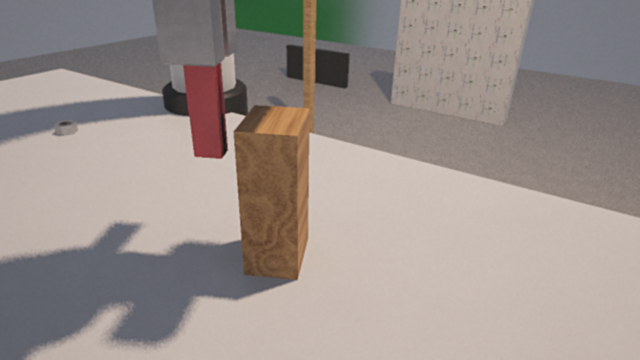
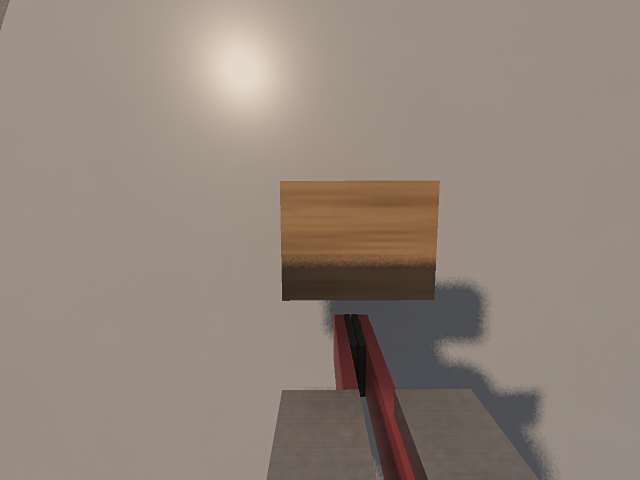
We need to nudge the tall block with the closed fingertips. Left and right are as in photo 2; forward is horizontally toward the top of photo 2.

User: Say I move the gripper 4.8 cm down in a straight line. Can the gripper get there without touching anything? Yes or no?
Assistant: Yes
